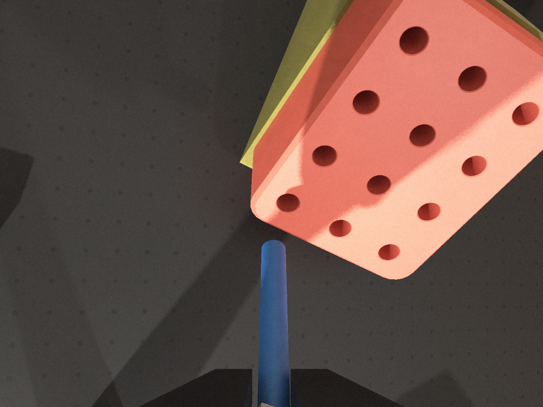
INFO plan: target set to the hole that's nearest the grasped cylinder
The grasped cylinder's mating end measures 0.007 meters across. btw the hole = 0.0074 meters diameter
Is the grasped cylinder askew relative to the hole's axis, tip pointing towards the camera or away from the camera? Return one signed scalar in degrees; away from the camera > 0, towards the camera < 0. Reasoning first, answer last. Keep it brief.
Tip at (273, 248)
30 mm back along its center line: (273, 331)
If it were straight, that would be at (274, 331)
The difference has a component of 0.0 px away from the camera
At about 2.69 px/mm, that's 0.0 / 2.69 = 0.0 mm
Its back end leans asin(0.0 / 30) = 0° that way
Answer: 0

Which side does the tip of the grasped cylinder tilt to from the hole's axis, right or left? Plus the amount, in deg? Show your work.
Tip at (273, 248)
30 mm back along its center line: (273, 331)
If it were straight, that would be at (274, 331)
The difference has a component of 0.3 px left
At about 4.1 px/mm, that's 0.3 / 4.1 = 0.1 mm
Its back end leans asin(0.1 / 30) = 0° that way
Answer: 0°

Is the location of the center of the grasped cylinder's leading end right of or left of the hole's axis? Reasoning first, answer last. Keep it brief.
Tip at (273, 248), hole at (287, 203)
Gap along the axis ≈ 23.1 mm
Pushed straight in, it lands at (273, 201)
Its miss has a component of 14.4 px left
Scale that way ≈ 3.08 px/mm
Offset = 14.4 / 3.08 = 4.7 mm
Answer: left

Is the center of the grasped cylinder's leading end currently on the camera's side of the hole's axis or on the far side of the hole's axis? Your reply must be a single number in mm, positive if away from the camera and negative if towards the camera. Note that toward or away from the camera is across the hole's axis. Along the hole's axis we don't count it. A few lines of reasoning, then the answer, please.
Tip at (273, 248), hole at (287, 203)
Gap along the axis ≈ 23.1 mm
Pushed straight in, it lands at (273, 201)
Its miss has a component of 2.6 px towards the camera
Scale that way ≈ 2.47 px/mm
Offset = 2.6 / 2.47 = 1.1 mm
Answer: -1.1

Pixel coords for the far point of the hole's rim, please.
(287, 212)

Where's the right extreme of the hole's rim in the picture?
(299, 203)

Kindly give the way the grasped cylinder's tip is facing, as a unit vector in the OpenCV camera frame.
[0.00, -0.60, 0.80]

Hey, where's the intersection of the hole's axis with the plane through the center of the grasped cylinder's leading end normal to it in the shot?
(289, 251)
